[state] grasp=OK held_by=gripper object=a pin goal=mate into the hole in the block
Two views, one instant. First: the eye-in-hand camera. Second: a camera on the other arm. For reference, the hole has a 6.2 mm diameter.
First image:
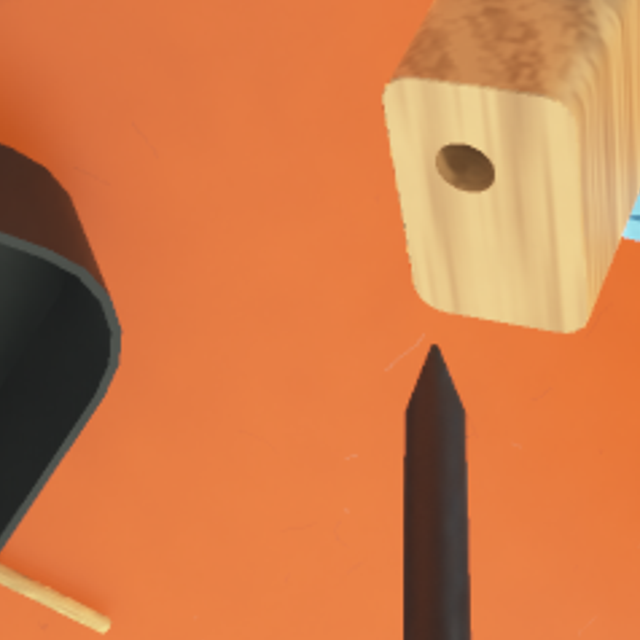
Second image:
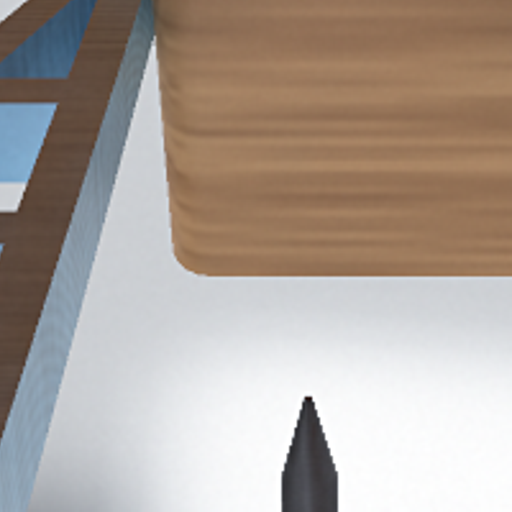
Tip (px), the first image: (434, 347)
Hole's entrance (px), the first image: (465, 168)
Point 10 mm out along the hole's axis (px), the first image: (430, 237)
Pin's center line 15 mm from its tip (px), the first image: (435, 479)
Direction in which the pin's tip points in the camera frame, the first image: [0.00, -0.77, 0.63]
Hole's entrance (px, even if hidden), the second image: (302, 170)
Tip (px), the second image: (308, 397)
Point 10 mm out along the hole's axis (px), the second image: (304, 252)
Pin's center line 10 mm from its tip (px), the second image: (309, 497)
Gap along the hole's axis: 23.1 mm
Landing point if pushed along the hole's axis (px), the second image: (303, 214)
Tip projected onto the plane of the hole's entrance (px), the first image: (514, 177)

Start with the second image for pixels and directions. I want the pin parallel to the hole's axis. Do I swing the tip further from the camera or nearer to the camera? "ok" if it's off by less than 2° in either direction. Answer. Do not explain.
Nearer

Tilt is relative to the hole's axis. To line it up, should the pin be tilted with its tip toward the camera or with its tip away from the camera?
Tilt it 20° with its tip toward the camera.

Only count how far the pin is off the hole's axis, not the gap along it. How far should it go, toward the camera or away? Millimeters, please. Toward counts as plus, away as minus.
-5.1 mm

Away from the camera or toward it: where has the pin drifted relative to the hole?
Toward it

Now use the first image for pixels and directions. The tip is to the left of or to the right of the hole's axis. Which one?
Right

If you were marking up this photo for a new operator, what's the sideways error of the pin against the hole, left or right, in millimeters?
Right, 4.7 mm
